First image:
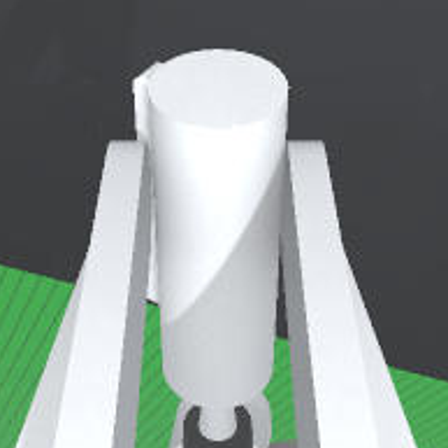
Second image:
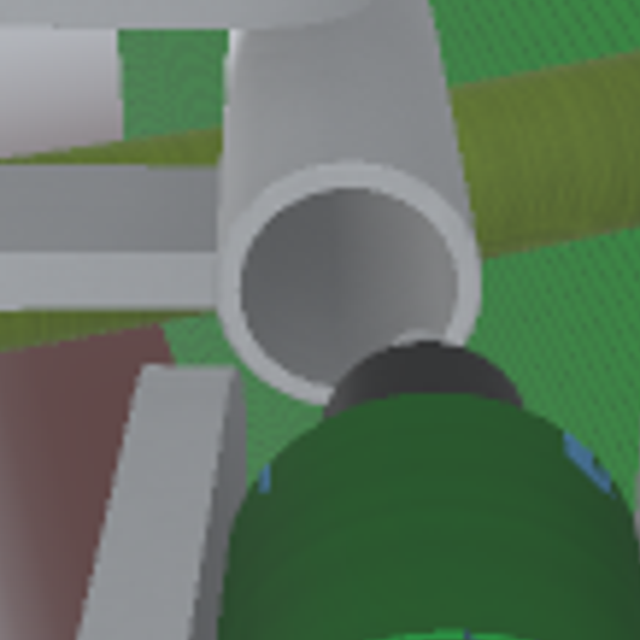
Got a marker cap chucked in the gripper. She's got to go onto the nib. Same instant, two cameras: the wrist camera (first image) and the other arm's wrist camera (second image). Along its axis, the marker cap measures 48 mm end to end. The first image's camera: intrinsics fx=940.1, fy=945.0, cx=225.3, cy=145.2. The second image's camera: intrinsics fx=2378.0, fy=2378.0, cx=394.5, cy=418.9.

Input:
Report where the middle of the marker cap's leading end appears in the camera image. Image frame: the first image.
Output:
(217, 364)
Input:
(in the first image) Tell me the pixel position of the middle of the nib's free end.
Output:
(217, 385)
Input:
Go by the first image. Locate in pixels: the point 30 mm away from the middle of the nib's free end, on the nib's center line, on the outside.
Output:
(218, 237)
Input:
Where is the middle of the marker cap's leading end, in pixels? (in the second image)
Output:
(348, 290)
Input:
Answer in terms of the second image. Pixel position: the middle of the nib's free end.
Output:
(420, 359)
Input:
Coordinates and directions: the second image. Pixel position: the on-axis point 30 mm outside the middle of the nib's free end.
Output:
(409, 165)
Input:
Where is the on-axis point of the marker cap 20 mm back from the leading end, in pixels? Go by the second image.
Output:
(340, 168)
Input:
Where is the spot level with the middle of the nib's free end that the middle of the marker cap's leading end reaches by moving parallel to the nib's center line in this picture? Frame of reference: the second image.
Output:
(348, 359)
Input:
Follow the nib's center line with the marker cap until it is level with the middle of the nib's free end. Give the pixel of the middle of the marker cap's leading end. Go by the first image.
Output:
(217, 407)
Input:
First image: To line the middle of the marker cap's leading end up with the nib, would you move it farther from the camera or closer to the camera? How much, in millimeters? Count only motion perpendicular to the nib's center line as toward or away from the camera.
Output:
4.0 mm farther
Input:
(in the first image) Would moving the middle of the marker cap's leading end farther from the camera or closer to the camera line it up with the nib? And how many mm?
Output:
4.0 mm farther
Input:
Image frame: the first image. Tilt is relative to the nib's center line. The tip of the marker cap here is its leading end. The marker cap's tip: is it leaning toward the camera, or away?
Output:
away
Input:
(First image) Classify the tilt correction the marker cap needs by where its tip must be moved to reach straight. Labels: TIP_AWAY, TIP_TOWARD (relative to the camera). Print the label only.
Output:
TIP_TOWARD
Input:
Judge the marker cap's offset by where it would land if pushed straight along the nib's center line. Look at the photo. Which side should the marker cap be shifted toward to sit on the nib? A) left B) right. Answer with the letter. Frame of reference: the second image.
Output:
B
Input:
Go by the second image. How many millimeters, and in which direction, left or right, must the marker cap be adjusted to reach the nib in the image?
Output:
4.0 mm, right
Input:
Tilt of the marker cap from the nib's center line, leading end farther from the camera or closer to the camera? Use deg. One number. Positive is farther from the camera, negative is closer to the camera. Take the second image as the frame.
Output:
0
